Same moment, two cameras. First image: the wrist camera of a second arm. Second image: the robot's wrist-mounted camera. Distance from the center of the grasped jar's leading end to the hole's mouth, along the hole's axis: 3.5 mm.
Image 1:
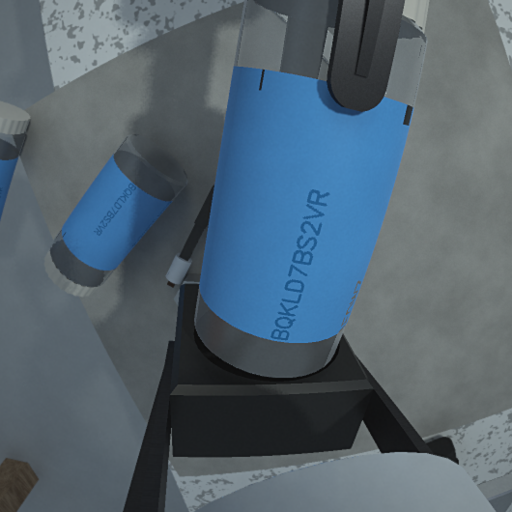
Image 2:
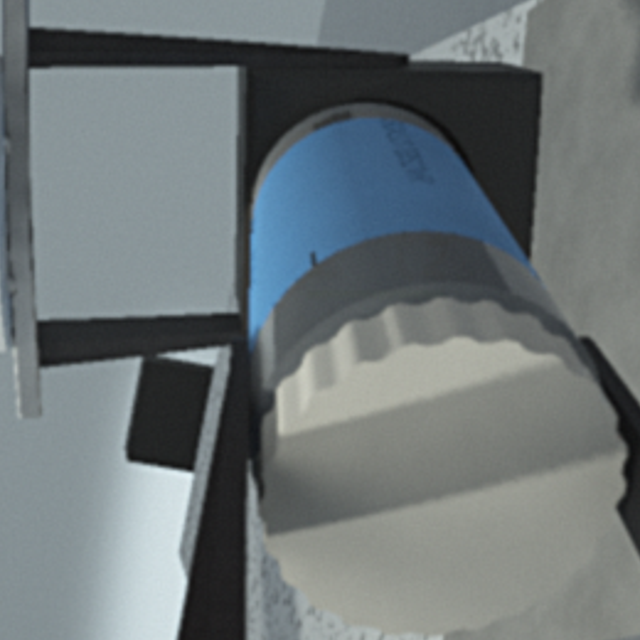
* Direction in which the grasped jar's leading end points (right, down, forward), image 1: [-0.15, 0.88, 0.45]
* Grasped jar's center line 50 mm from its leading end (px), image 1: [298, 203]

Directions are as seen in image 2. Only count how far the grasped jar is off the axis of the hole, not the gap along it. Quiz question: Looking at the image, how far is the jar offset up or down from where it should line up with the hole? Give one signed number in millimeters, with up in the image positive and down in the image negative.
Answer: +2 mm

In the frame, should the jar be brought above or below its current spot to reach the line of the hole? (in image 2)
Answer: Below

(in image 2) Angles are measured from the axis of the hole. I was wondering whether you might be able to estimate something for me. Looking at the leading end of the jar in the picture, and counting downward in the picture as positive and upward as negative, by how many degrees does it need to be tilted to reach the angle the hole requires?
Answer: +6°

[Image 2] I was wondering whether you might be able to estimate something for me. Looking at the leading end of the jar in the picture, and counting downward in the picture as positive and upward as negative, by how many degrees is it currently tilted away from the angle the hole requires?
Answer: -6°
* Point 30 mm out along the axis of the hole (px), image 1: [275, 262]
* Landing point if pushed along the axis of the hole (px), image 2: [358, 203]

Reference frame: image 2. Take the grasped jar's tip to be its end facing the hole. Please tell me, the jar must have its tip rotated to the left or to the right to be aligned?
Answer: To the left.

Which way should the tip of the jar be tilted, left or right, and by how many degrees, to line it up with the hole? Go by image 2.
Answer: Left, 5 degrees
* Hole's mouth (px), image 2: [371, 210]
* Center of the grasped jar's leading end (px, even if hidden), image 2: [361, 206]
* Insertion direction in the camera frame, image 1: [-0.04, 0.92, 0.38]
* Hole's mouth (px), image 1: [267, 333]
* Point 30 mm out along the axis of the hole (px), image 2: [396, 240]
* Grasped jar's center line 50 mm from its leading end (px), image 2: [385, 289]
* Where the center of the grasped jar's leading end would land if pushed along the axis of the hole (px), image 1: [264, 338]

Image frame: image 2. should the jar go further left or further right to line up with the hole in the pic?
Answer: further right
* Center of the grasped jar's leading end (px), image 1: [265, 330]

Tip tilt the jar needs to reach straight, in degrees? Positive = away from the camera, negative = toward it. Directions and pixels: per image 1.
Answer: -3°

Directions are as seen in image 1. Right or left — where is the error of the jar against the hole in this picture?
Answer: Left
